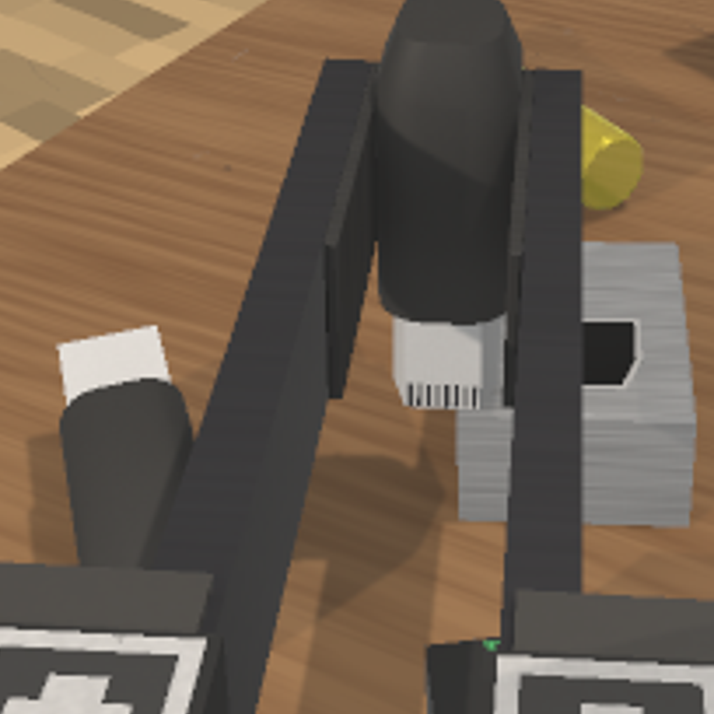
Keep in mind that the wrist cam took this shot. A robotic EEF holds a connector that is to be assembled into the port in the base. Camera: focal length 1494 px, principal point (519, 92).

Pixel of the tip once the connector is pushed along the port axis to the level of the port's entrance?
(447, 394)
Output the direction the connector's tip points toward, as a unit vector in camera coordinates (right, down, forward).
[-0.03, 0.88, 0.47]
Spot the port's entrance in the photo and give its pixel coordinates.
(585, 352)
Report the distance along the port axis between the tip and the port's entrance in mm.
3 mm
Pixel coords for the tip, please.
(446, 374)
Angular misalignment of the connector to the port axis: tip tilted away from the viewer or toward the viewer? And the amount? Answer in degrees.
1 degree away
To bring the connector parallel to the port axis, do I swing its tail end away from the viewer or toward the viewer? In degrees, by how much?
1 degree away
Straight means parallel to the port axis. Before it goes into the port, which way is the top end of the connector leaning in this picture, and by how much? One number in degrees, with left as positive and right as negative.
-2°
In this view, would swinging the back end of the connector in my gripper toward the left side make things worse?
No
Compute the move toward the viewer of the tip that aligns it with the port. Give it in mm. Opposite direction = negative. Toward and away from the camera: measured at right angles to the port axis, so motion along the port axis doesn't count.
-9
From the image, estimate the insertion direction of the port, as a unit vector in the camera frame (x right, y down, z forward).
[0.00, 0.89, 0.46]
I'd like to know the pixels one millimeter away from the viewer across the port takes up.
4.4
